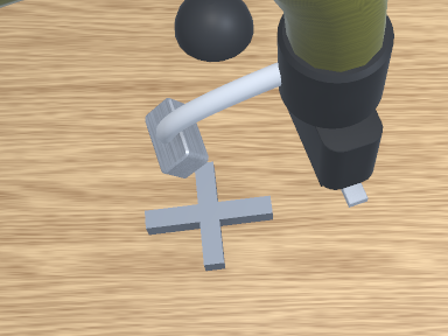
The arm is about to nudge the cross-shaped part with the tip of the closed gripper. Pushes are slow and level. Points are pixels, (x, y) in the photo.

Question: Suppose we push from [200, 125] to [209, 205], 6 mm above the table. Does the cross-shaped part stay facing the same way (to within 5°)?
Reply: Yes.

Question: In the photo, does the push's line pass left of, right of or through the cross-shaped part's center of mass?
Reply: Through it

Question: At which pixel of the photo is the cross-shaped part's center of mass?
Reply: [209, 215]

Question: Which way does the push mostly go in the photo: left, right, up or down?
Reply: down
